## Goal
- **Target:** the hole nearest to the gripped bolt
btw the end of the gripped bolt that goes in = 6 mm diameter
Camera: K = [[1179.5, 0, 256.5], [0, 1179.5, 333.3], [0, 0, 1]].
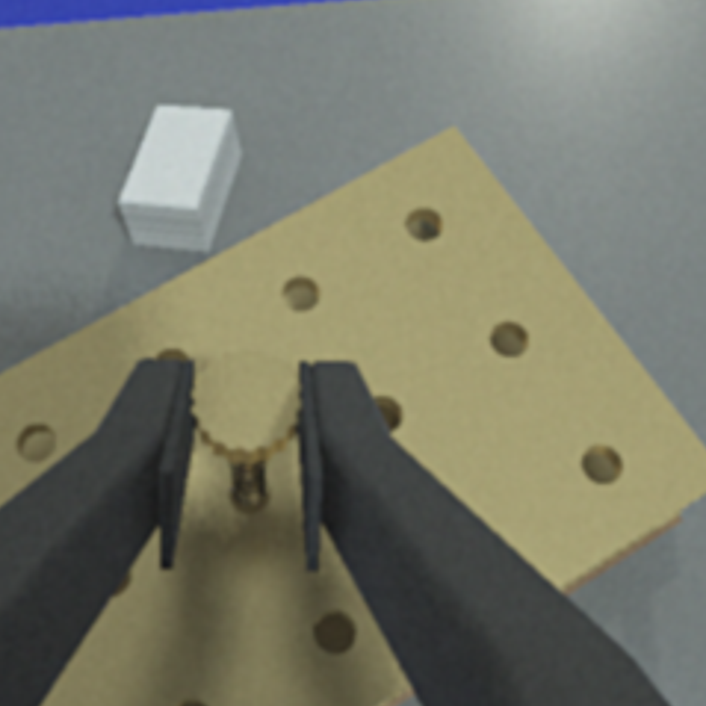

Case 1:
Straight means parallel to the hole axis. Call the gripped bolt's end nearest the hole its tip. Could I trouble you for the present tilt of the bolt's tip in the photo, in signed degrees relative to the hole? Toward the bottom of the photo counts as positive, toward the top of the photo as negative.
+2.5°
